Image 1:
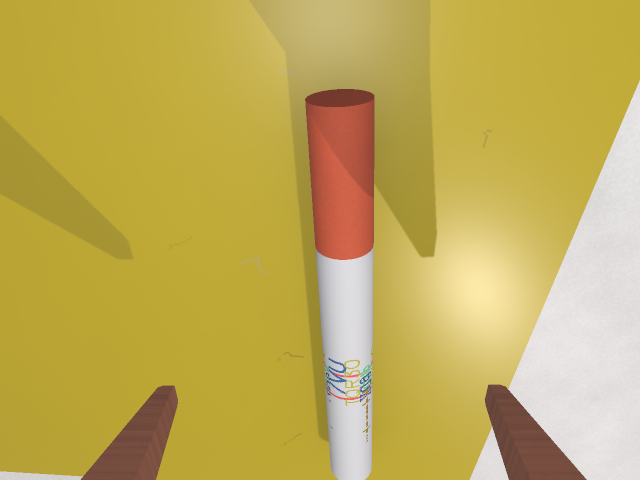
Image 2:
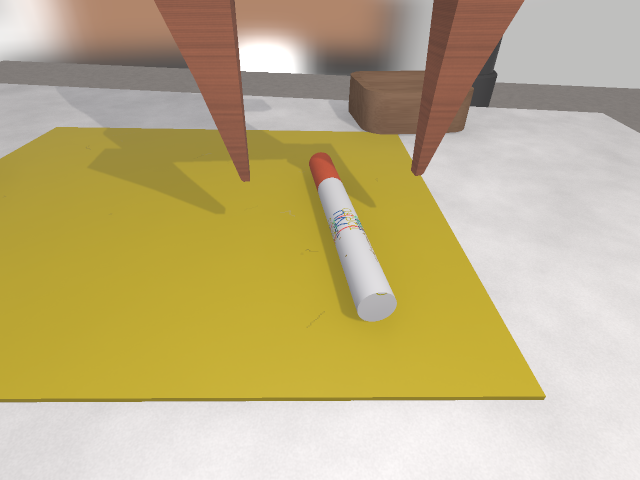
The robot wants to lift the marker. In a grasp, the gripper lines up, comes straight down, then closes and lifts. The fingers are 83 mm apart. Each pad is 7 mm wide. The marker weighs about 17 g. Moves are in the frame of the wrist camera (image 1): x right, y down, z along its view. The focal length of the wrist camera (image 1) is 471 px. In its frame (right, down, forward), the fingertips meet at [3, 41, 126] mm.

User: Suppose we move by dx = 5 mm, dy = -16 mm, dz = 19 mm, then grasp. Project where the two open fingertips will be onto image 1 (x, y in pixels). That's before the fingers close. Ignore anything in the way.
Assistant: [210, 321] and [480, 320]

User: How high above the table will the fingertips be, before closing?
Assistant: 8 mm

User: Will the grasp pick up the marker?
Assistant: Yes.

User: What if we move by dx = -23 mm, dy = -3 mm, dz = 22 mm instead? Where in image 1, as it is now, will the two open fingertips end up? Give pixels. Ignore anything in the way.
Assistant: [125, 361] and [388, 360]

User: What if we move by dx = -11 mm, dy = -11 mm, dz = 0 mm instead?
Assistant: [134, 353] and [443, 351]

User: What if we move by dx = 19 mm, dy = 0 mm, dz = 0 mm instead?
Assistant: [246, 393] and [557, 392]

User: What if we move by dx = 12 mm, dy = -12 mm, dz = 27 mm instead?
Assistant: [237, 330] and [493, 329]
